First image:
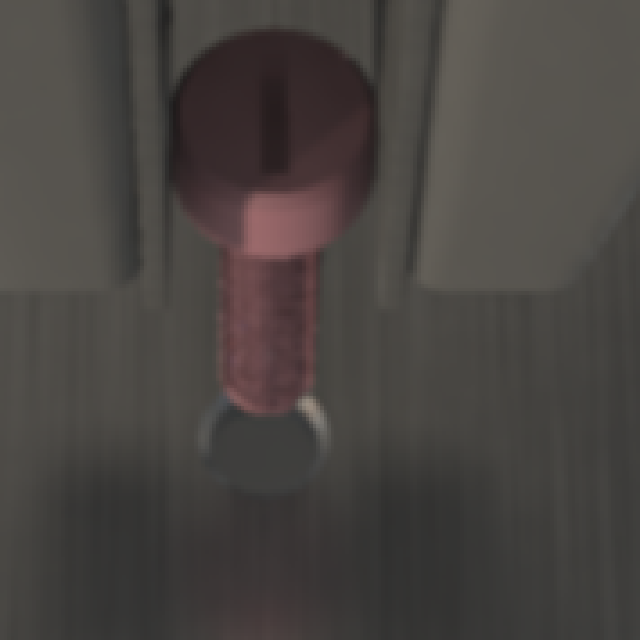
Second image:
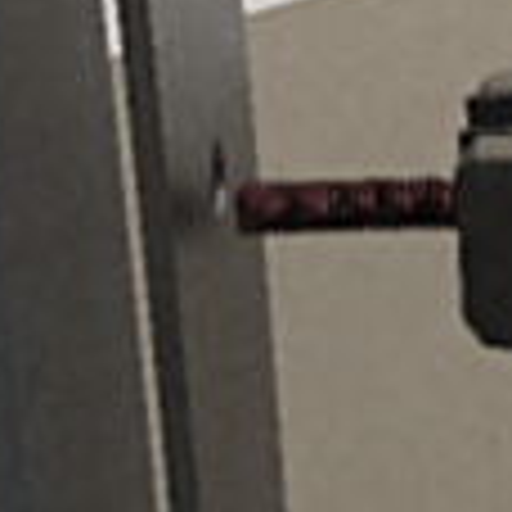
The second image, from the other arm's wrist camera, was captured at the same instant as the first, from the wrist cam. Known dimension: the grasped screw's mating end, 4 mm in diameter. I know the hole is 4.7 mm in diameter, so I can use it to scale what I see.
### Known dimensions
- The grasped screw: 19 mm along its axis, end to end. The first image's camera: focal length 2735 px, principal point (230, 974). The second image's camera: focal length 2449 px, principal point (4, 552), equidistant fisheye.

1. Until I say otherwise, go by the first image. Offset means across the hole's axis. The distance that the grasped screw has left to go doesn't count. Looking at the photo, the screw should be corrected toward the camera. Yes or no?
Yes
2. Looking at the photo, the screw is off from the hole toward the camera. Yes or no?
No
